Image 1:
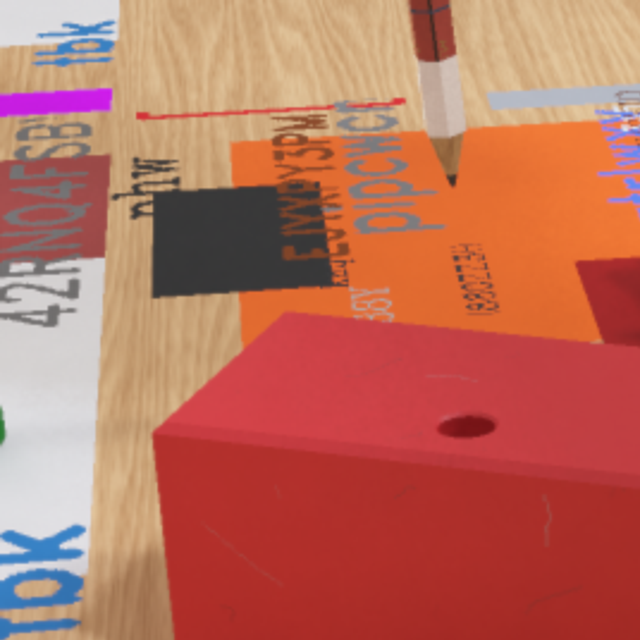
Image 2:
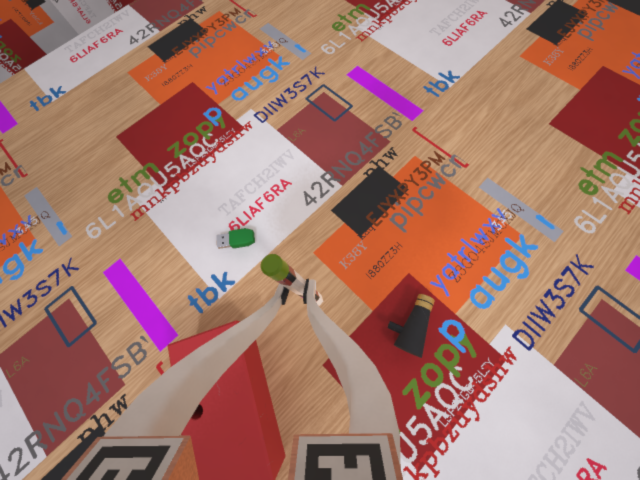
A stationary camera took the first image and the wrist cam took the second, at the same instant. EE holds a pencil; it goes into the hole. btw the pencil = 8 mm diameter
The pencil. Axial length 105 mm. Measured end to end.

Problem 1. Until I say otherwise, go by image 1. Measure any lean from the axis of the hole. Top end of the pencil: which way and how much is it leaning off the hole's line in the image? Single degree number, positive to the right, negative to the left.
-4°

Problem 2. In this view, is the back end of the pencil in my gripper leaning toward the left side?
Yes

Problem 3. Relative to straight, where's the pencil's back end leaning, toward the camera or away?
It's leaning toward the camera.

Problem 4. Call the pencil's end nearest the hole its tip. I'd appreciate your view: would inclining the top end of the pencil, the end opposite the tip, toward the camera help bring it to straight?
No

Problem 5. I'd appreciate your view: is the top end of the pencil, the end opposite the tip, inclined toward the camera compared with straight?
Yes

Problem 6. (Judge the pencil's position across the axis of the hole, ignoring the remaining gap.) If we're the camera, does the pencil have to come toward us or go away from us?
toward us

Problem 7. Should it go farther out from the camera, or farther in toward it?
Farther in toward the camera, 102.7 mm.

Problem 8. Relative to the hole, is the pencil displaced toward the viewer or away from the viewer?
Away from the viewer
